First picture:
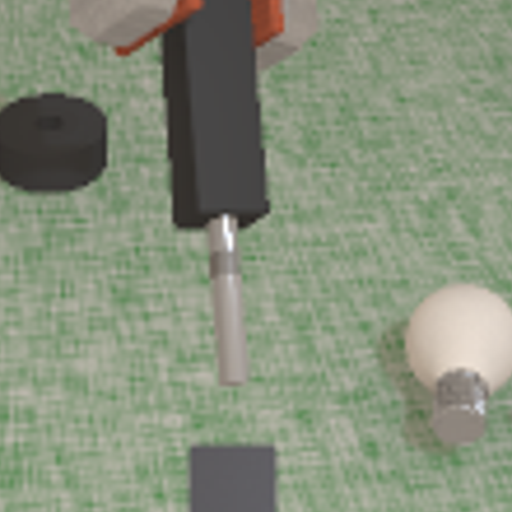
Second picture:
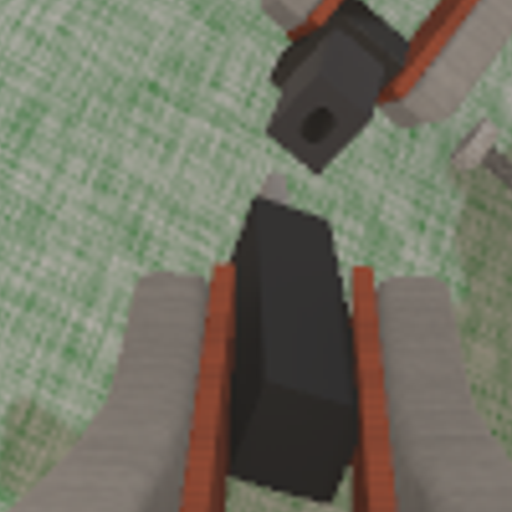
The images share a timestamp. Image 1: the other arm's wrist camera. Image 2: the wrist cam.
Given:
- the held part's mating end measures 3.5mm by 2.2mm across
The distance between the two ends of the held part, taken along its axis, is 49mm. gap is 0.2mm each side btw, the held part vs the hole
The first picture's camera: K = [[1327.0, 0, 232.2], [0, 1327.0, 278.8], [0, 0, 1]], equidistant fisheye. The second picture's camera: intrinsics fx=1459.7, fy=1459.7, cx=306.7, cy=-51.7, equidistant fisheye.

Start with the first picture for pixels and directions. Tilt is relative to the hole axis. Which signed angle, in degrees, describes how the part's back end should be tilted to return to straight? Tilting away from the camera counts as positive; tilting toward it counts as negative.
+11°

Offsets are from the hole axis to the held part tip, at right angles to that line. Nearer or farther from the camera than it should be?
farther

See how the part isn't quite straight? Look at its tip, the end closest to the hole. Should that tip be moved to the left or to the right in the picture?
Left

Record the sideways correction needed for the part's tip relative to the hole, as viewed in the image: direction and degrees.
Left, 5°
